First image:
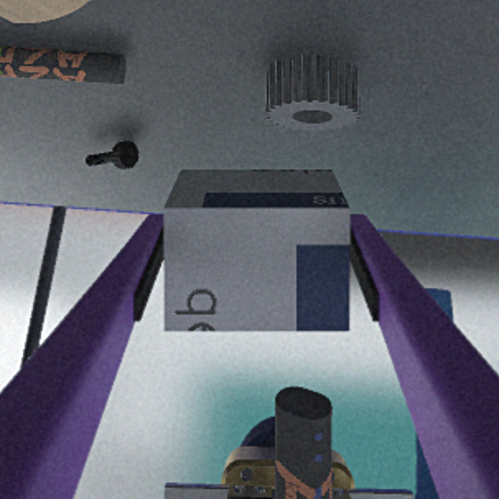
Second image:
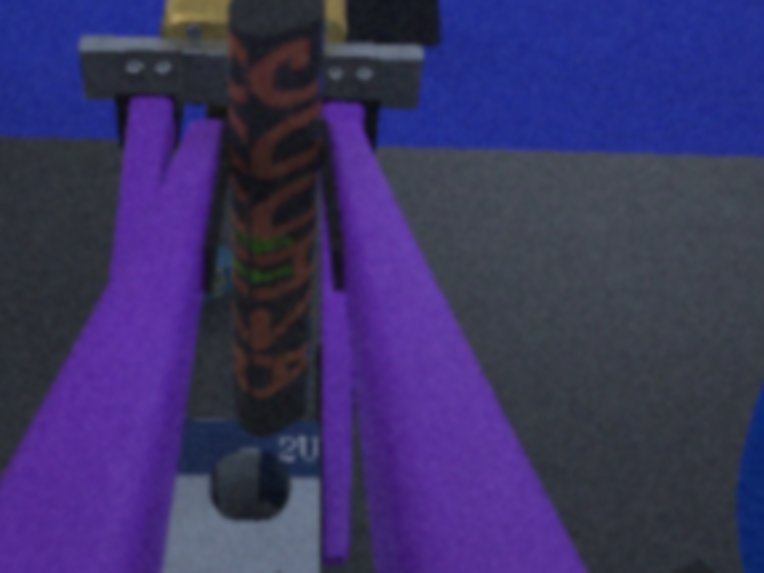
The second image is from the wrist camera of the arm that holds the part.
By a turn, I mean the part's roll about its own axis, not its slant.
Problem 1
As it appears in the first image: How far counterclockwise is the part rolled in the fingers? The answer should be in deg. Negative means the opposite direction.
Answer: -26
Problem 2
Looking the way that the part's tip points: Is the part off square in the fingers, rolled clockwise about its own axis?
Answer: no
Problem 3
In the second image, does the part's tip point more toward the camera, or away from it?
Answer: away
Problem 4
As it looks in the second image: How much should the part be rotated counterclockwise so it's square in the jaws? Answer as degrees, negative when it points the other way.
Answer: -26
